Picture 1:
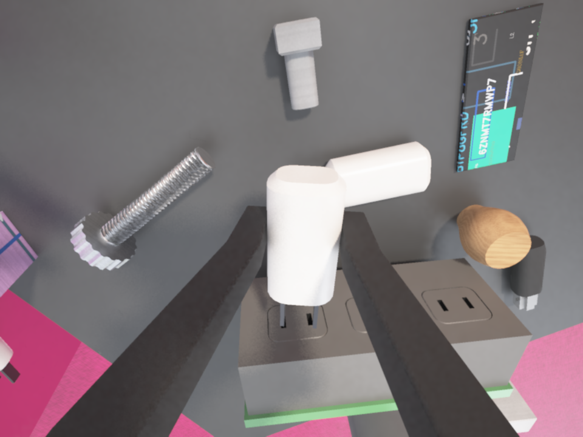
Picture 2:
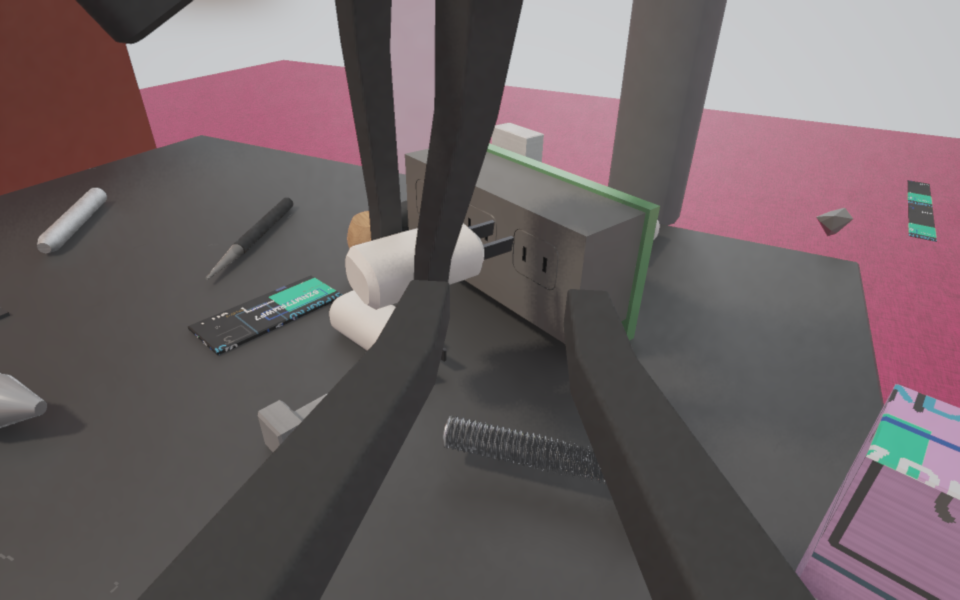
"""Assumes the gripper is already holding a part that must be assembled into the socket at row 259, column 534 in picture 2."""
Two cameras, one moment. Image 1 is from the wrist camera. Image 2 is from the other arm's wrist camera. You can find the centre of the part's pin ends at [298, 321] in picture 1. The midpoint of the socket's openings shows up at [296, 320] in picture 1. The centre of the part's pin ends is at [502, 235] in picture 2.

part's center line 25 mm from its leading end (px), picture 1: [301, 272]
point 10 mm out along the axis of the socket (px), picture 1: [295, 305]
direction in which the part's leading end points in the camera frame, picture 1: [-0.03, 0.86, 0.50]
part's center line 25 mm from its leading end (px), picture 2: [450, 251]
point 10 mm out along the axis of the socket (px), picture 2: [517, 266]
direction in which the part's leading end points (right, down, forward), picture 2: [0.82, -0.30, 0.49]
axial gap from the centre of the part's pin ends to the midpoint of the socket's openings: 19.5 mm
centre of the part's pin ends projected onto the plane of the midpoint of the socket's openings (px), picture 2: [537, 222]
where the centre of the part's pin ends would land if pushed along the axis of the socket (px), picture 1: [300, 352]
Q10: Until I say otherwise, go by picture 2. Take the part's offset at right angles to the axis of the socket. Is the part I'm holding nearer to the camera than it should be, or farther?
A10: It's nearer than it should be.
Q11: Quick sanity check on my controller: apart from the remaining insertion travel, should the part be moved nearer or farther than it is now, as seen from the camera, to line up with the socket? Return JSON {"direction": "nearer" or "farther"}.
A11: {"direction": "farther"}
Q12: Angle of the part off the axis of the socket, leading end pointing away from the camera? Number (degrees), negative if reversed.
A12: -4
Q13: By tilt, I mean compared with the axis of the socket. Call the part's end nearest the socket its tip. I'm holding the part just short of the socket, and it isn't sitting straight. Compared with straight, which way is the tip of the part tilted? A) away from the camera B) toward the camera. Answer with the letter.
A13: B
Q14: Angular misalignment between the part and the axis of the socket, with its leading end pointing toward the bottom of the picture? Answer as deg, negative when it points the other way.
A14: 2
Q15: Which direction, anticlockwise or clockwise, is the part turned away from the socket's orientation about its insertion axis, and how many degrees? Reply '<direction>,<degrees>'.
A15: clockwise,9
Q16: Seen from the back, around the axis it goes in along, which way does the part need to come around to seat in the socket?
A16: Counterclockwise
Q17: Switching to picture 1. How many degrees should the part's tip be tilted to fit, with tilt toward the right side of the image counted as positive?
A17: 4°
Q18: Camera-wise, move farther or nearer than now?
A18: Farther
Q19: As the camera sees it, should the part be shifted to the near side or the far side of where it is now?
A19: the far side
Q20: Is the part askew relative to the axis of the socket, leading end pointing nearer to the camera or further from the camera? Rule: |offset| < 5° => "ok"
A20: ok
